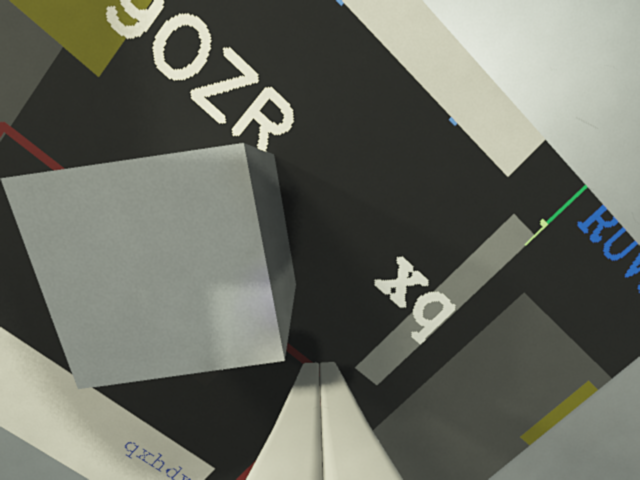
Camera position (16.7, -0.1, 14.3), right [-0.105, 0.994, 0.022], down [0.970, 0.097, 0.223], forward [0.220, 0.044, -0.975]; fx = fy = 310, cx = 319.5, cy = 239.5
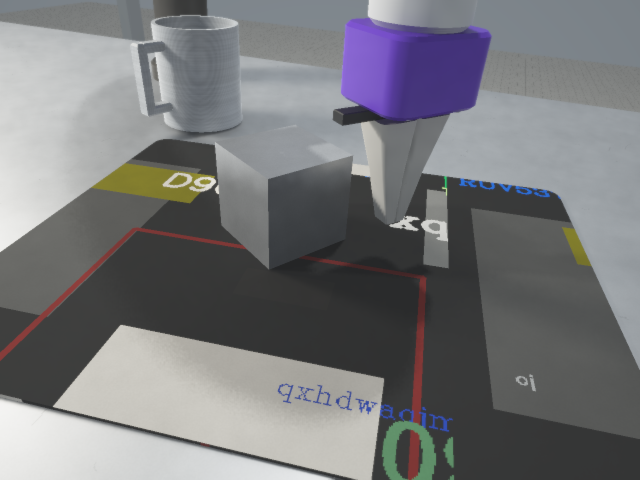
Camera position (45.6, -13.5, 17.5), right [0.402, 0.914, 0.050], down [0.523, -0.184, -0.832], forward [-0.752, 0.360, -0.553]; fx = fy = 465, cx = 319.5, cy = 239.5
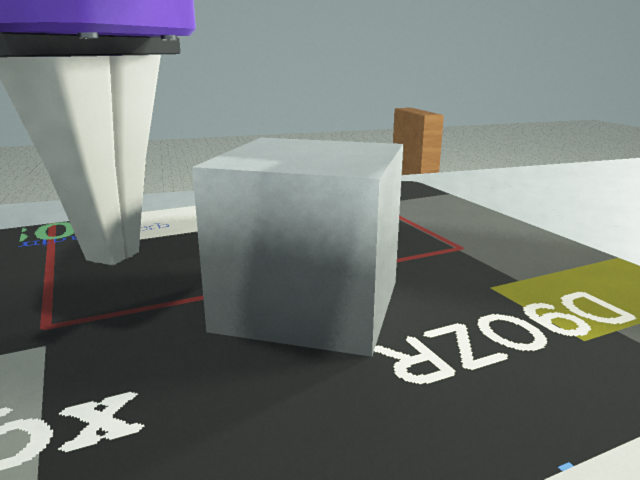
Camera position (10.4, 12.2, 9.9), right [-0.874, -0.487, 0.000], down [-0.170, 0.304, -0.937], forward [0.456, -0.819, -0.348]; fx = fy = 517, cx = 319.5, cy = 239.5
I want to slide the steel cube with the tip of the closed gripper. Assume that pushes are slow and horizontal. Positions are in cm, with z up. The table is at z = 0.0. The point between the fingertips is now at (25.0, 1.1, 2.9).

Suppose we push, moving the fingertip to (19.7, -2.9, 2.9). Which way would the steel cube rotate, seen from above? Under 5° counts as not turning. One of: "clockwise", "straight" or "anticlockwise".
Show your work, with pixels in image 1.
The push goes from (319, 374) to (229, 243).
In image 1, it goes mostly up.
The center of mass is at (195, 248).
The push's line passes right of the center of mass.
Pushing up, right of the center of mass, turns it counterclockwise.
Answer: anticlockwise
